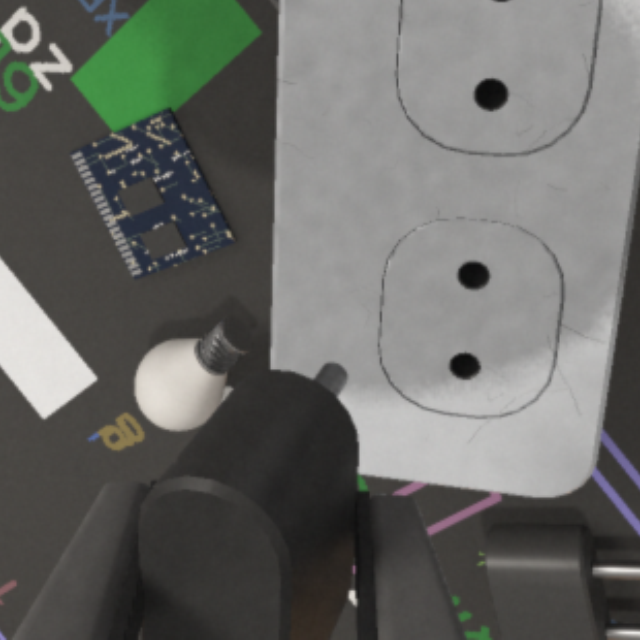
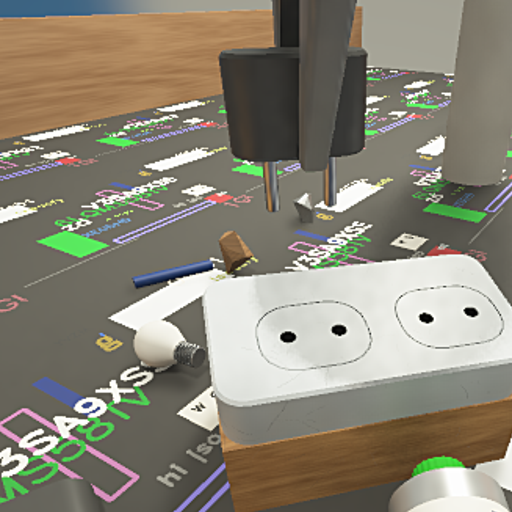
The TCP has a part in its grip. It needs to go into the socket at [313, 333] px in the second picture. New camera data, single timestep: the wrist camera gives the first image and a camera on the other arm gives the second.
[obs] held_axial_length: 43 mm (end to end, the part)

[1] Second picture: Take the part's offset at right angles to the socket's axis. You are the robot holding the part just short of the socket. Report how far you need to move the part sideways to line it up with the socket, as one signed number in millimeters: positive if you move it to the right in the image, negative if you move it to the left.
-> +5 mm

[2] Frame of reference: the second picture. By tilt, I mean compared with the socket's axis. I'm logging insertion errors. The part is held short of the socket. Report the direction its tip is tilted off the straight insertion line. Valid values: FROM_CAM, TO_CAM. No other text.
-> TO_CAM

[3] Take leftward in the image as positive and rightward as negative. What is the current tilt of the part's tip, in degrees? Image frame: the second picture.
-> -3°

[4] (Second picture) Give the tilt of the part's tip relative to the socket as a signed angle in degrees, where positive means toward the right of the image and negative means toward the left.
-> +3°

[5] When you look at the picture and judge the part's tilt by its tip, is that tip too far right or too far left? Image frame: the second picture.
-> The tip is too far right.

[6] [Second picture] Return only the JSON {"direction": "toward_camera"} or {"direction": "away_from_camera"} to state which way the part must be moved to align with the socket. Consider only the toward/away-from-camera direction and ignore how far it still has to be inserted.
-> {"direction": "toward_camera"}

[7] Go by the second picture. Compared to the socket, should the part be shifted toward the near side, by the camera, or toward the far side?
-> Toward the near side, 20 mm.
